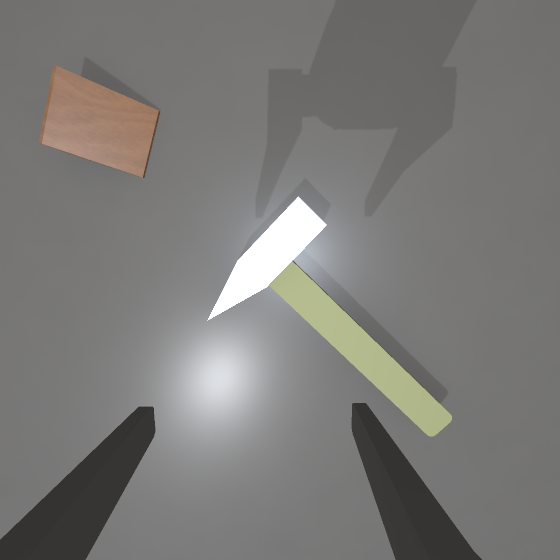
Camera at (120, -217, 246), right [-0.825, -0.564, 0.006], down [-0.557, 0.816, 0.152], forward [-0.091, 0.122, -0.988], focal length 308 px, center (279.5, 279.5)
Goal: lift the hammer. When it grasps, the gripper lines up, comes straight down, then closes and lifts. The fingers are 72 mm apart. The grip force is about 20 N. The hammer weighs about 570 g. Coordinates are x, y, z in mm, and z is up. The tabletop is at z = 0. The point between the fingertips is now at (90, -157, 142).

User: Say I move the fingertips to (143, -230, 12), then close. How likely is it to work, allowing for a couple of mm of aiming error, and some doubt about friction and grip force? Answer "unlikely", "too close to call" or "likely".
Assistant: unlikely

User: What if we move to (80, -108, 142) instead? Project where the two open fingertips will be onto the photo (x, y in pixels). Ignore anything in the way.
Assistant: (109, 529) and (295, 526)

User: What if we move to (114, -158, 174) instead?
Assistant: (28, 440) and (308, 435)
